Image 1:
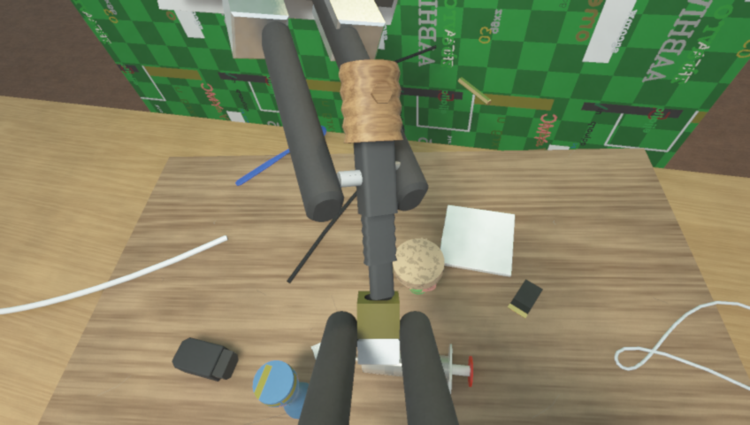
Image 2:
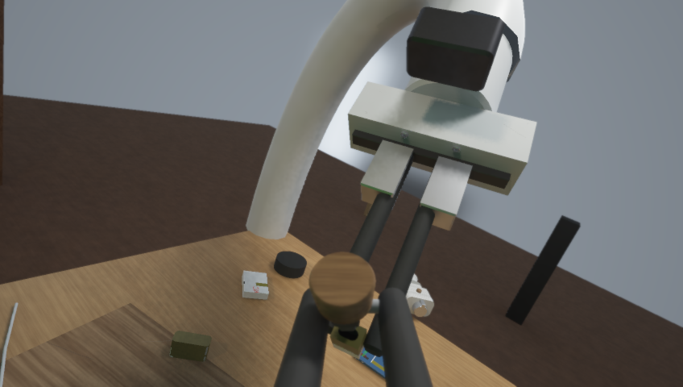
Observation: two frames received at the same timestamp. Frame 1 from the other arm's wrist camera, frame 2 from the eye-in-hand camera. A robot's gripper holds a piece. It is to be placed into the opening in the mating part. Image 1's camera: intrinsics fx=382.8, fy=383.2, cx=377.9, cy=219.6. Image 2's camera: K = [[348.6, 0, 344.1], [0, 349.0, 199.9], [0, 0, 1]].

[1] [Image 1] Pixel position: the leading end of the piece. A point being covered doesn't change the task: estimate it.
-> [382, 296]
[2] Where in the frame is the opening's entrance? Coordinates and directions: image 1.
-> [378, 297]
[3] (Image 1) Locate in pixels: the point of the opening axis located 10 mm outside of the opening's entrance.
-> [378, 270]
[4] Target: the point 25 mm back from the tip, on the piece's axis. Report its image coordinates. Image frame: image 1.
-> [378, 225]
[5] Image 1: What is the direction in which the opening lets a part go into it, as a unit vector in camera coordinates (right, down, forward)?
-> [0.00, 0.97, 0.25]
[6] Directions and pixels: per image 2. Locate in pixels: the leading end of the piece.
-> [347, 326]
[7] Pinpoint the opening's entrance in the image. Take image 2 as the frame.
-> [348, 332]
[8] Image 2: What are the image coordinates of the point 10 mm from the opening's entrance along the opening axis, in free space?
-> [347, 327]
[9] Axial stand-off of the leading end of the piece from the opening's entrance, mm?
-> 1.3 mm
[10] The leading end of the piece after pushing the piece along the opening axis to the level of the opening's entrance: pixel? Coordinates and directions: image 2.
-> [347, 327]
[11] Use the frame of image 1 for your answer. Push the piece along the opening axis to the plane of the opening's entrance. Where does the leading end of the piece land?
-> [382, 299]
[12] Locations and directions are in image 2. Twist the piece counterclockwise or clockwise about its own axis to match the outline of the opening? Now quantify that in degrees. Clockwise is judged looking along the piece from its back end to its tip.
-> 23° clockwise
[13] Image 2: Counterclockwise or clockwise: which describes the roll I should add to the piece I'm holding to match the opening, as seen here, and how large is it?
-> Clockwise, 23°.
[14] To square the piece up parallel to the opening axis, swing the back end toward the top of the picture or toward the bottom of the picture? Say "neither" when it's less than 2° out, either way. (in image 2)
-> up
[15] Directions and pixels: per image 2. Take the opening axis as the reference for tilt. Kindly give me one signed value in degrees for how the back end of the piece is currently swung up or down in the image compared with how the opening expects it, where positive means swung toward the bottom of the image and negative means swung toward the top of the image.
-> +5°
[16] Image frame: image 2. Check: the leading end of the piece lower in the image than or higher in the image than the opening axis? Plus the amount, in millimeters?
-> 2.5 mm higher
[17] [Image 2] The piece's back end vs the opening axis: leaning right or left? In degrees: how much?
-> 1° right
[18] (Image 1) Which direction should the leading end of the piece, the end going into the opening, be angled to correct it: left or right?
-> left
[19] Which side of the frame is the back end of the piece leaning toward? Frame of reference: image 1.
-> Left
